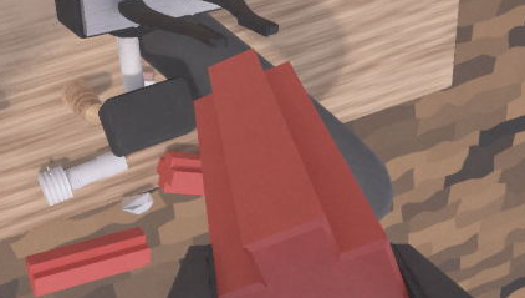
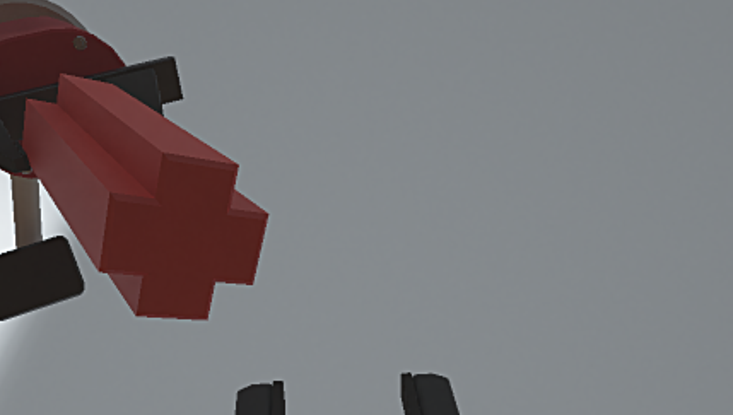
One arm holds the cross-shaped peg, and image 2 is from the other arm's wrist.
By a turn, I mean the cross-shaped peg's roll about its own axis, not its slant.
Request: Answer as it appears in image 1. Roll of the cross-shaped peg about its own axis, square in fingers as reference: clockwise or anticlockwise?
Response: anticlockwise
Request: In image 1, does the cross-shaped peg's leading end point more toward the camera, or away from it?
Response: away
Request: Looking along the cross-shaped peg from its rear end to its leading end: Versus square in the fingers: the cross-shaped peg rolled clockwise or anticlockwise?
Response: anticlockwise
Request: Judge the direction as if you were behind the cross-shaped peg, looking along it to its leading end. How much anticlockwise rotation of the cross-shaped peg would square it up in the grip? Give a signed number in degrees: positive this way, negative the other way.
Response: -23
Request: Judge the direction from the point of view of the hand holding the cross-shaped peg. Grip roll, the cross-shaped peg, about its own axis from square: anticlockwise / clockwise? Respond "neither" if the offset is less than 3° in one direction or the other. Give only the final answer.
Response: anticlockwise
